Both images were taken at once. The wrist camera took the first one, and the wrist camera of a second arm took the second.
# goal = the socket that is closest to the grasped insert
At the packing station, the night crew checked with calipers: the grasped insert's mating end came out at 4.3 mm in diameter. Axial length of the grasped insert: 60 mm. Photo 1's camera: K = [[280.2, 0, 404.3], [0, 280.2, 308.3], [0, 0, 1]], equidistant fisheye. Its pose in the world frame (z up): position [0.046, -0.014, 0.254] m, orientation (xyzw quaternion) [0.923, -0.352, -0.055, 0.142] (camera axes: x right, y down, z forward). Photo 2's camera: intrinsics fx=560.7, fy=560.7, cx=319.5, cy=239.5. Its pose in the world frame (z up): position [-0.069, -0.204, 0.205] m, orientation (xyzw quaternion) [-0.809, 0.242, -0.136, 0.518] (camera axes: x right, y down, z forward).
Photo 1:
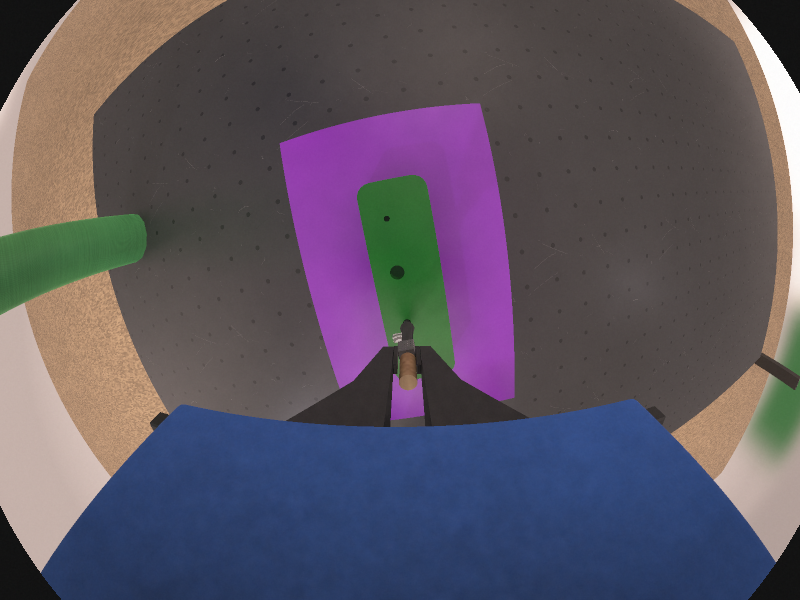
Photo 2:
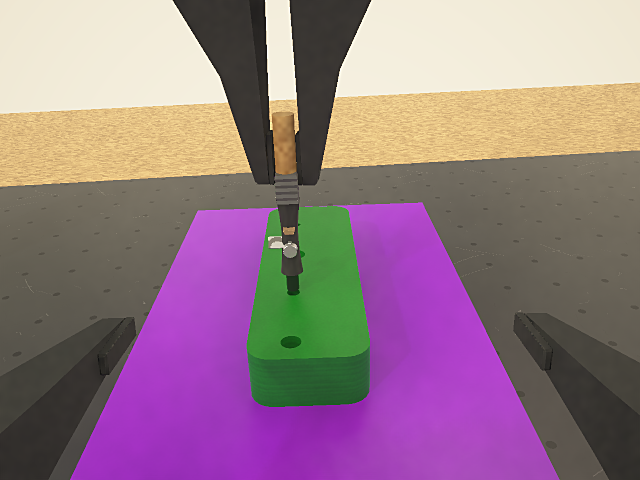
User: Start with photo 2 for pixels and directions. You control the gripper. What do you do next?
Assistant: It's lined up and straight, so guide it straight in.
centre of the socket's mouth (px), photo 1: (407, 323)
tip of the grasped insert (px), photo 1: (407, 323)
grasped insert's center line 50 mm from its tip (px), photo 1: (407, 368)
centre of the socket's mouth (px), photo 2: (293, 292)
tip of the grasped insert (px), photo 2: (293, 288)
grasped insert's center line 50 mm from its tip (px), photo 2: (284, 147)
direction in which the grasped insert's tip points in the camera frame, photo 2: [0.03, 0.90, 0.43]
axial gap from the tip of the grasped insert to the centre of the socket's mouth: 1.5 mm
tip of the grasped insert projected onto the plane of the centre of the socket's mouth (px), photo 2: (293, 292)
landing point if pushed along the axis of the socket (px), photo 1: (407, 322)
